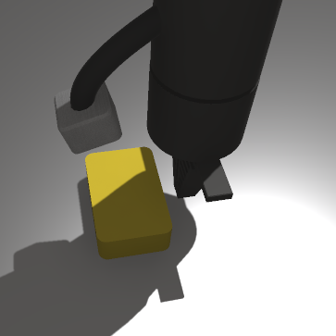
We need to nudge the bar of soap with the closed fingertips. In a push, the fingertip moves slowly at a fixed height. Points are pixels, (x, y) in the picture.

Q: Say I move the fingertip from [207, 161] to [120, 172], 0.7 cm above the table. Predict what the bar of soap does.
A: It slides, and turns counterclockwise by about 30° (seen from above).
